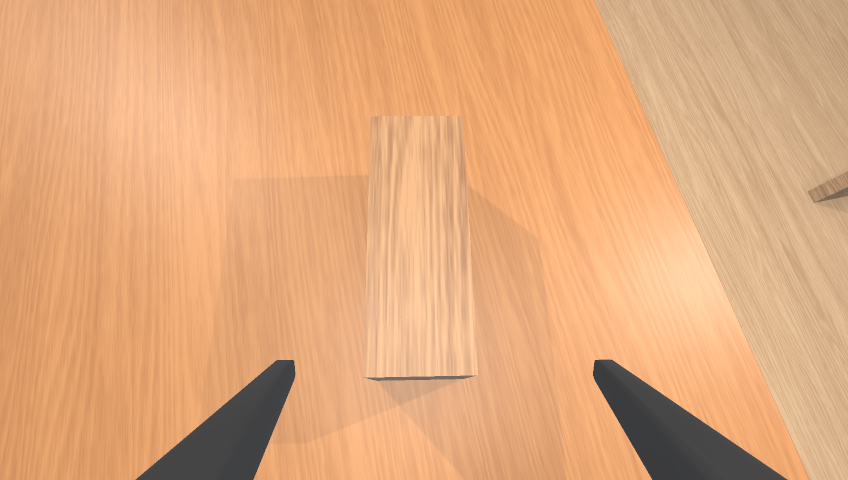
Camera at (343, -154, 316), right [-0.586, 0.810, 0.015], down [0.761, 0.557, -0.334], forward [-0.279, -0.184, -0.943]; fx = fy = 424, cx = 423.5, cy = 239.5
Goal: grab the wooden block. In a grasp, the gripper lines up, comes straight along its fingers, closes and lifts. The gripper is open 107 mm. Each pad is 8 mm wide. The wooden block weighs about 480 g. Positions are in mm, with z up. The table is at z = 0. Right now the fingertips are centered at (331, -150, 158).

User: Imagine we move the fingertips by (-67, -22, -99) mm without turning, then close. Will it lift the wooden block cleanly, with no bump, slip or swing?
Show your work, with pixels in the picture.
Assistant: Open fingertips: (382, 264) and (552, 265)
Their height above the table: 59 mm
Way in: a finger hits the wooden block at (372, 285).
Answer: No.

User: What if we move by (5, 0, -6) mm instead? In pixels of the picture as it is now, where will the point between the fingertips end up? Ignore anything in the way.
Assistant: (435, 381)

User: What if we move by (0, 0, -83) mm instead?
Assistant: (435, 375)

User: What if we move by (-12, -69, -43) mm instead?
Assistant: (339, 266)

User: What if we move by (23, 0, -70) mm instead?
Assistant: (409, 414)

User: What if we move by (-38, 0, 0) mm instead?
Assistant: (502, 283)

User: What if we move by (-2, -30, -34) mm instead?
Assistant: (388, 327)

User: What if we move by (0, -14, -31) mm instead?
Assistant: (414, 352)
